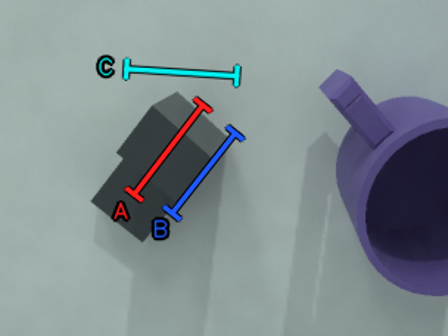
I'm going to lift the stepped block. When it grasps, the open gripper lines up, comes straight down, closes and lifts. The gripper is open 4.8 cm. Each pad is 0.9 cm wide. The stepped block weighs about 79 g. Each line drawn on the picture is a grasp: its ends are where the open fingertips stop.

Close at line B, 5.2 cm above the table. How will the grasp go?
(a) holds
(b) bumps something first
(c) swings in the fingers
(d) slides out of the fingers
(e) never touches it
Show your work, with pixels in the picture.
Open fingertips: (172, 213) and (235, 133)
Way in: clear.
The fingers overlap it by 2.1 cm from their tips.
Width at the pads: 2.5 cm
Once gripped, the pads press on it head-on.
Weight: about 79 g
Center of mass: (168, 157), 1.9 cm horizontally from the middle of where it's gripped
The pads can hold that.
Answer: a
